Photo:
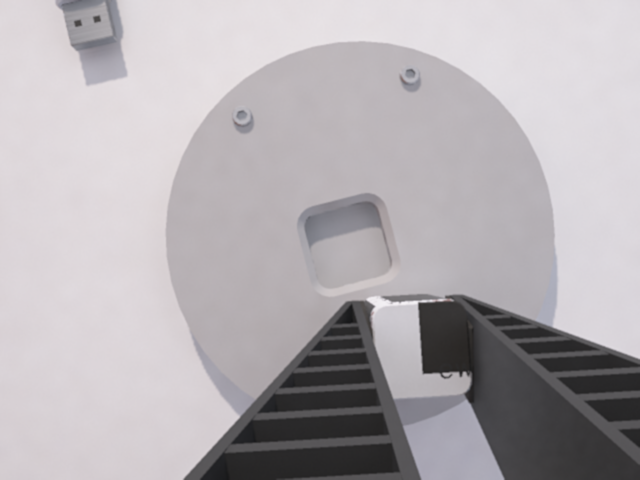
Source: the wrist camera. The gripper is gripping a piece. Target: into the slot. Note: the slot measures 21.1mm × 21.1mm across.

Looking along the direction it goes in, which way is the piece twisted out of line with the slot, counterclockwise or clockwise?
It's twisted 11° clockwise out of line.
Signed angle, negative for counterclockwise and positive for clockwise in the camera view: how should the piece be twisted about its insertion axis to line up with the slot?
-11°
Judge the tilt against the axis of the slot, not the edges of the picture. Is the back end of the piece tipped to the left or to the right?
left
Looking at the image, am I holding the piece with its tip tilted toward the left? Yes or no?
No
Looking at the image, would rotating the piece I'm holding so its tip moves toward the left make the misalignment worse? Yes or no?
No
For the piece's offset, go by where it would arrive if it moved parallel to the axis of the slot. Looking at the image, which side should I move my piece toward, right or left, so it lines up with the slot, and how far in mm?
Left, 13.9 mm
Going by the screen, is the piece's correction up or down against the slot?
The correction is up on the screen.
